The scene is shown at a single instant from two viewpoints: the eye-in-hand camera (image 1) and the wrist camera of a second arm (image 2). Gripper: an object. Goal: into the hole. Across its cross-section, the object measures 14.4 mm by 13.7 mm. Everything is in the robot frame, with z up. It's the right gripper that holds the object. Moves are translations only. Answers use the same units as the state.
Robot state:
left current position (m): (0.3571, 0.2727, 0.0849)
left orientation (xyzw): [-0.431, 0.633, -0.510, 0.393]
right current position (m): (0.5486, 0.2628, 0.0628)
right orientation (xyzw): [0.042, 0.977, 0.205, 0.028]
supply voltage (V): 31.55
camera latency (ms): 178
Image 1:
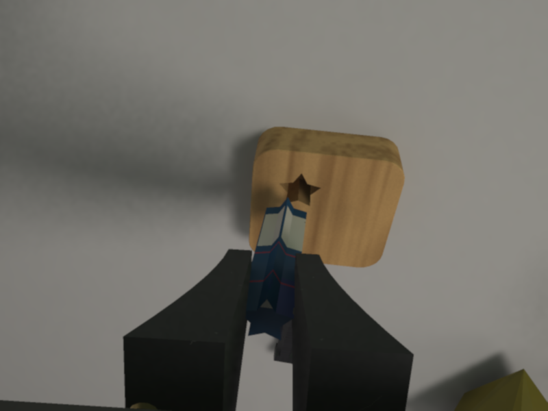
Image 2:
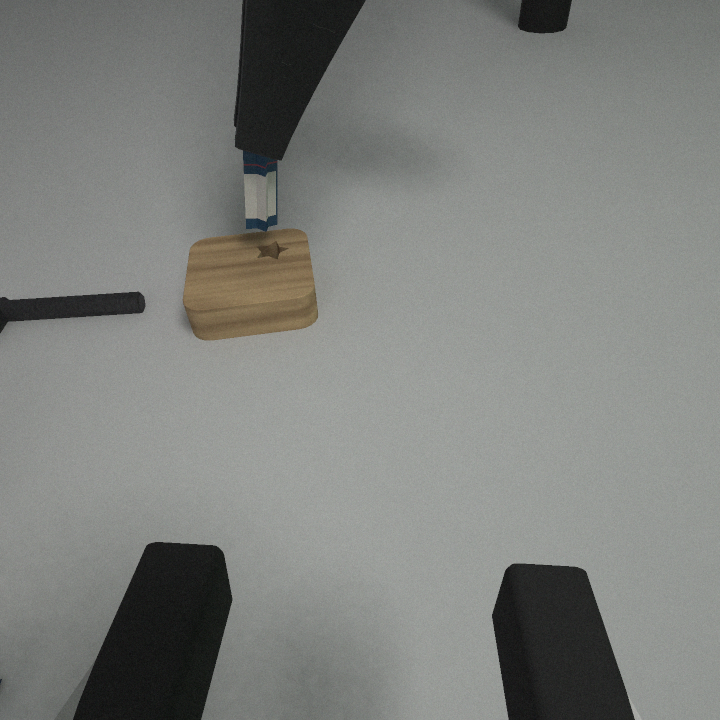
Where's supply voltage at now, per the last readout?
31.55 V

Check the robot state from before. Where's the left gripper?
(0.3571, 0.2727, 0.0849)

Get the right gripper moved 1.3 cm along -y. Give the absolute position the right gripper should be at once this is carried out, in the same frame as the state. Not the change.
(0.5486, 0.2498, 0.0628)

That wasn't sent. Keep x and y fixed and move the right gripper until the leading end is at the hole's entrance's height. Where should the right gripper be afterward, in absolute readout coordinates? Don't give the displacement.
(0.5486, 0.2628, 0.0515)
